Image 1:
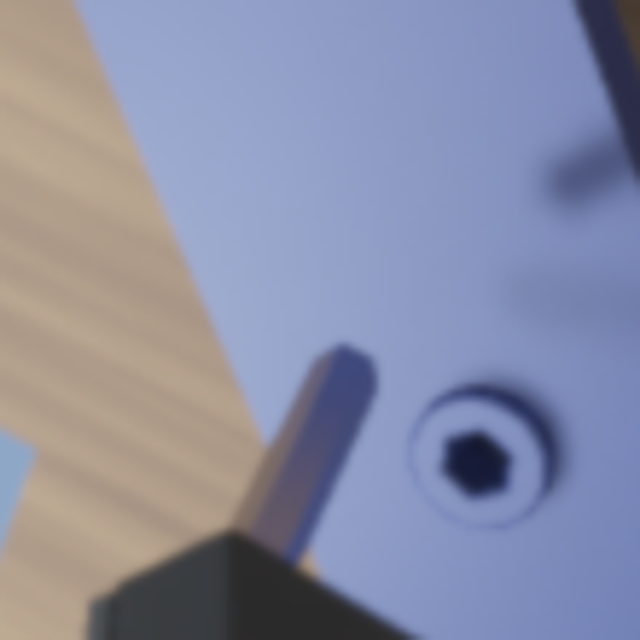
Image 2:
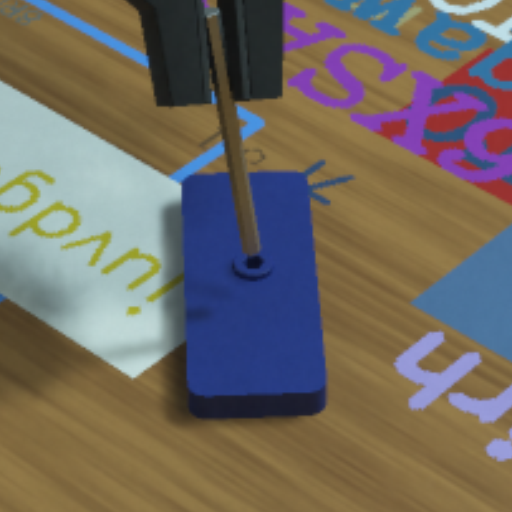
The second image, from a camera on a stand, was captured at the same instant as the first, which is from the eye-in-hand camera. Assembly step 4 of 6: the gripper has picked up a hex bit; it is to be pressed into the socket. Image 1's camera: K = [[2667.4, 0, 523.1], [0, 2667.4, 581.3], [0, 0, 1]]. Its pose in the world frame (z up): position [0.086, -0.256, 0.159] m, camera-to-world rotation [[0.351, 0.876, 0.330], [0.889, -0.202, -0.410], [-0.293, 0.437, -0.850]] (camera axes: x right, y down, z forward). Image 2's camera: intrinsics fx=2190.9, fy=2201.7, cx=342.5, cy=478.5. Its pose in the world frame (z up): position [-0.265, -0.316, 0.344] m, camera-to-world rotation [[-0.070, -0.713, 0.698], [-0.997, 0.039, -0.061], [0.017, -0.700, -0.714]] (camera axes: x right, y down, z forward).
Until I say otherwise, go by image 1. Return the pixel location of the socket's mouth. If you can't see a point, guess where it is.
(477, 464)

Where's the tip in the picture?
(347, 372)

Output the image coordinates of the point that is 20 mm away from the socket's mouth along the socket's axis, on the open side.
(372, 601)

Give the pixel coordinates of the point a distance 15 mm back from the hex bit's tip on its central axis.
(292, 487)

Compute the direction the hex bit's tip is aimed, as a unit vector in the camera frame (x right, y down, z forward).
[0.14, -0.49, 0.86]

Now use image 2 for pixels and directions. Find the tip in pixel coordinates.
(252, 251)

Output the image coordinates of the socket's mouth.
(252, 261)

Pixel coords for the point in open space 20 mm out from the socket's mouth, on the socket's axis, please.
(251, 194)

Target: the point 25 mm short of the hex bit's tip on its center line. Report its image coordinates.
(235, 158)

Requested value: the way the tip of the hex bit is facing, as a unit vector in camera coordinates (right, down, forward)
[0.12, 0.75, 0.65]

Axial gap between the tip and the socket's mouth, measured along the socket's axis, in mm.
12.9 mm

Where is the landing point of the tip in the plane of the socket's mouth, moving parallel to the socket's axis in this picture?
(252, 294)

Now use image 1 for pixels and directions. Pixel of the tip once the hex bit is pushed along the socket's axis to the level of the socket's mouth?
(418, 297)

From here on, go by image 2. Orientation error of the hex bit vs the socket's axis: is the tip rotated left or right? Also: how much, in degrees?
right, 7.6°

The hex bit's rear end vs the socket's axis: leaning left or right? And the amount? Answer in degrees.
left, 7.6°

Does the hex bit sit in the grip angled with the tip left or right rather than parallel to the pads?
right

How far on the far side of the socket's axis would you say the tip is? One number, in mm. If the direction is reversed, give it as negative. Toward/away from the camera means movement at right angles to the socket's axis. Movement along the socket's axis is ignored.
-11.8

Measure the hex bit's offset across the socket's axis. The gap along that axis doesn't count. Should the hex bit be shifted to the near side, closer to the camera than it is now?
No

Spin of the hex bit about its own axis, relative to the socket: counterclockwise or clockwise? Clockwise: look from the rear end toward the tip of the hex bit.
counterclockwise

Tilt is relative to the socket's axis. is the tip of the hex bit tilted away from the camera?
no

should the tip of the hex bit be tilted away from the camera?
yes

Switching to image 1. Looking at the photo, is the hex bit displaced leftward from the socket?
Yes

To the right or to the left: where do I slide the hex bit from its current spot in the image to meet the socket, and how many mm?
To the right, 3.8 mm
